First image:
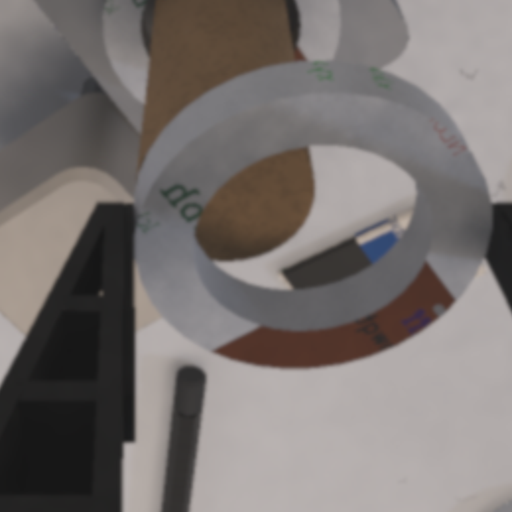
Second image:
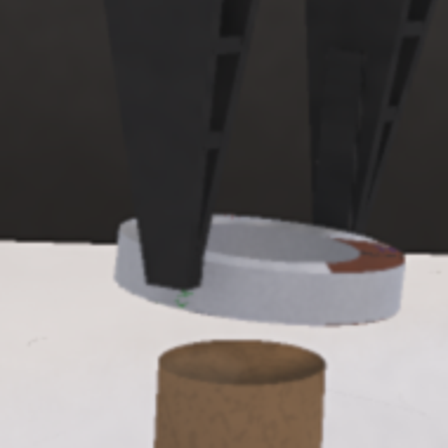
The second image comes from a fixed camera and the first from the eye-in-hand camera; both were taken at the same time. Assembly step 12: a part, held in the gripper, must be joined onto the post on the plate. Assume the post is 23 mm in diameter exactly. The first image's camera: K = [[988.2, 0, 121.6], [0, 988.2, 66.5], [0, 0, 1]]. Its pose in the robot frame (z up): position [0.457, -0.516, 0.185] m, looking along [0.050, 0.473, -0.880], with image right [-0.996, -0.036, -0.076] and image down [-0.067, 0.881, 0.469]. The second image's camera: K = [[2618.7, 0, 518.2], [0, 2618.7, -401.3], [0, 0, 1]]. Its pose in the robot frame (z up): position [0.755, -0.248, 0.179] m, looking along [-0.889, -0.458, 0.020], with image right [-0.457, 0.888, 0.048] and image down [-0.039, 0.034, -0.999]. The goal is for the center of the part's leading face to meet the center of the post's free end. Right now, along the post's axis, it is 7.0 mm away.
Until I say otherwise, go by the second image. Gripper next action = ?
Swing the part's rear end 5 degrees left and 3 degrees toward the camera, pivoting on its leading end. Move the part 1.6 mm left and 9.4 mm toward the camera. Then slide it straight on.

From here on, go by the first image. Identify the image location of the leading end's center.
(301, 204)

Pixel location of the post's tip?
(224, 191)

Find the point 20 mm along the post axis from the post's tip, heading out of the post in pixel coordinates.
(227, 295)

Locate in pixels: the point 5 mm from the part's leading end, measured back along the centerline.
(309, 232)

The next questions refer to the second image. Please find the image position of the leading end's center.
(257, 293)

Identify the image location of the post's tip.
(242, 361)

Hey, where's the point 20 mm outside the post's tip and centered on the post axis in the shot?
(249, 215)

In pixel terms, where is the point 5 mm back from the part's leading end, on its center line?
(261, 257)

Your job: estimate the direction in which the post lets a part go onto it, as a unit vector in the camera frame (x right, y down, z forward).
[-0.05, 1.00, -0.02]

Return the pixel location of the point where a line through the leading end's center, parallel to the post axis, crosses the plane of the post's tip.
(254, 343)

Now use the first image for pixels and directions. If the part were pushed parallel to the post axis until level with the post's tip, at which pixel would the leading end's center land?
(297, 172)
